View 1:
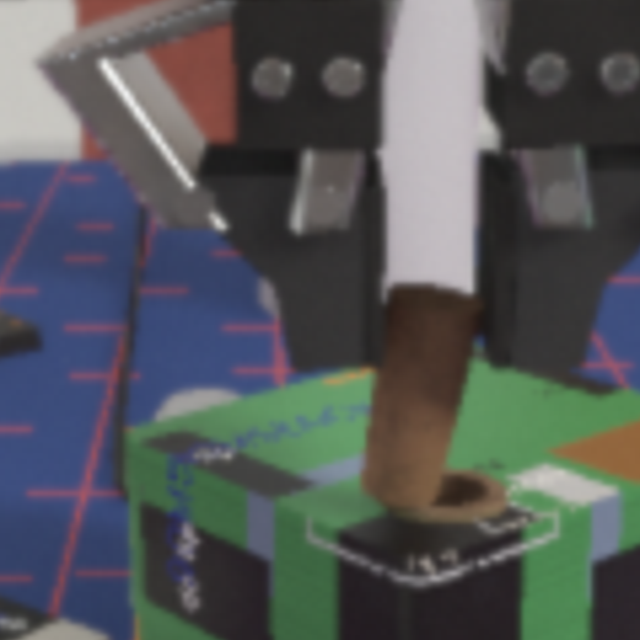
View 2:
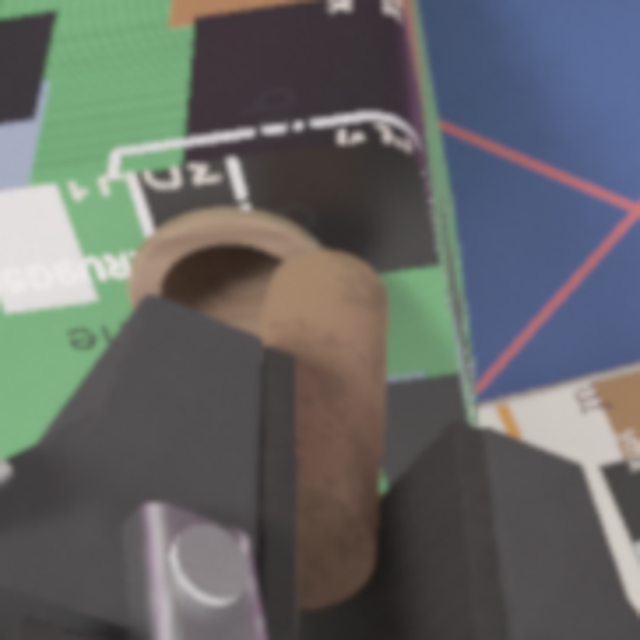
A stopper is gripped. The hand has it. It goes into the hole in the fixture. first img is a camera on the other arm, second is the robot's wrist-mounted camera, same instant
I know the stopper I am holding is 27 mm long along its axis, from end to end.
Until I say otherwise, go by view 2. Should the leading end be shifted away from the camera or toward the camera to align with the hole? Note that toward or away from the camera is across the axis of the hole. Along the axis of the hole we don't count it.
Away

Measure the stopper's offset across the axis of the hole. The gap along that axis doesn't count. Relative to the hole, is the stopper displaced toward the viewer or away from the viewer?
Toward the viewer

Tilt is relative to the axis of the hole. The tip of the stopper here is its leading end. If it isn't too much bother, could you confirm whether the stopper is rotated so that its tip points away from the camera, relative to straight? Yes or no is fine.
Yes

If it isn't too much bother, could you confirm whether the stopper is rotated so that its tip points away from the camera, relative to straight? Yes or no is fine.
Yes

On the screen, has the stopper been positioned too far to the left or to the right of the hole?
It has been positioned too far to the right.

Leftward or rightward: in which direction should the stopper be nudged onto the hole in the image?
Leftward

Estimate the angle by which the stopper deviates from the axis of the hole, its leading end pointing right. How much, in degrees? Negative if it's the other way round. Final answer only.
7

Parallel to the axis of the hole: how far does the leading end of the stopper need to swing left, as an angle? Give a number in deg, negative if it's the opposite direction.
7
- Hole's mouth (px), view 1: [443, 489]
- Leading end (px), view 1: [397, 490]
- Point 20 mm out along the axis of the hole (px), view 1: [446, 347]
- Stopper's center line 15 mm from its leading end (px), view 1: [418, 385]
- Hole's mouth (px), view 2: [231, 295]
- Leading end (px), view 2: [327, 299]
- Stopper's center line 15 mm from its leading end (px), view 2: [306, 425]
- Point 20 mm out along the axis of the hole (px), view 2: [222, 487]
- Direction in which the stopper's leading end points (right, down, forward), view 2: [0.13, -0.48, 0.87]
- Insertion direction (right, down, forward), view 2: [0.00, -0.58, 0.82]
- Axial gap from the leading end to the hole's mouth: 2 mm
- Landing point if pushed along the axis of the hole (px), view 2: [327, 281]
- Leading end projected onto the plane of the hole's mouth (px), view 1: [397, 504]

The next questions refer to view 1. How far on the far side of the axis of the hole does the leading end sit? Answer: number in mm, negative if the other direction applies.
-6
